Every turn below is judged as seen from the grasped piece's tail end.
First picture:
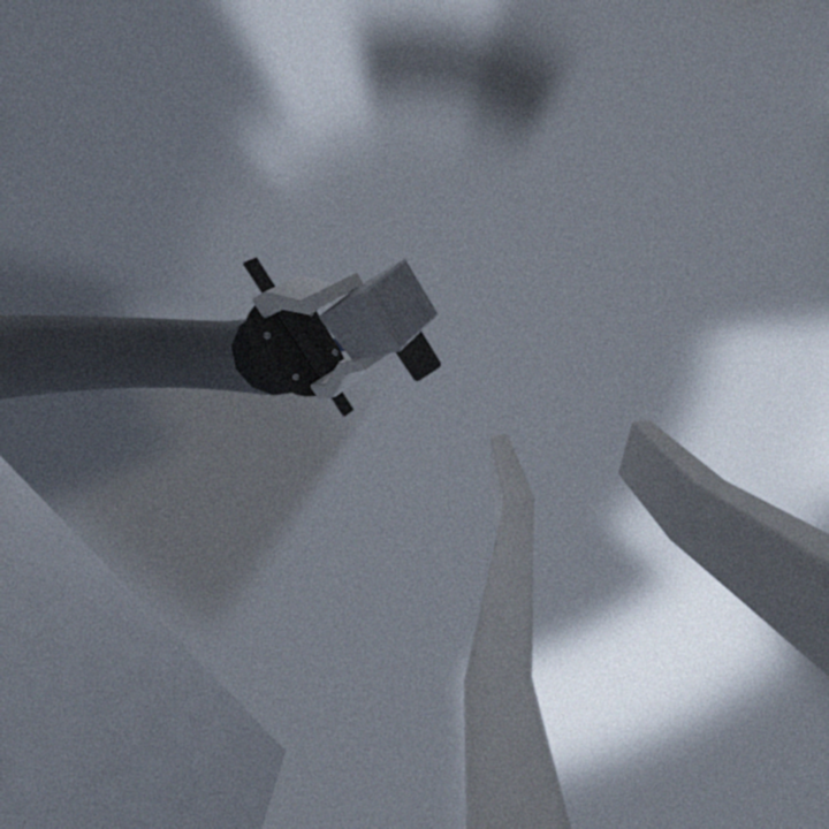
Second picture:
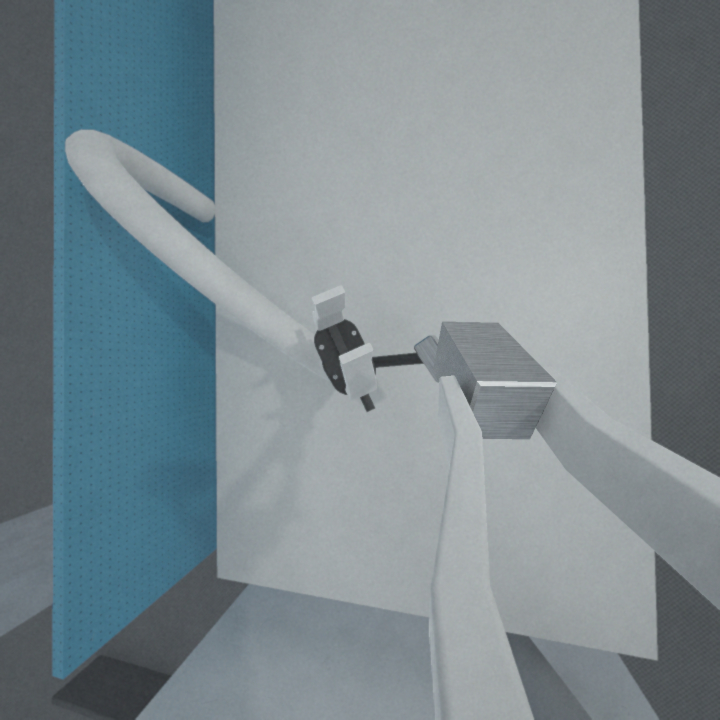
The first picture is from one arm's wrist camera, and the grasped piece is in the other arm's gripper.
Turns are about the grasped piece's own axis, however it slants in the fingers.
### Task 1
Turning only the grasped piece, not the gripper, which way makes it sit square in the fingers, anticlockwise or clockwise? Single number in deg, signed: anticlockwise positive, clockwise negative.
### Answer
7.9
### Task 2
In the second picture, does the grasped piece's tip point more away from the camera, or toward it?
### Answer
away
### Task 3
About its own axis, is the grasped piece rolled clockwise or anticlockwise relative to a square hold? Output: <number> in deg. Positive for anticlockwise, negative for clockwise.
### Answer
-7.9
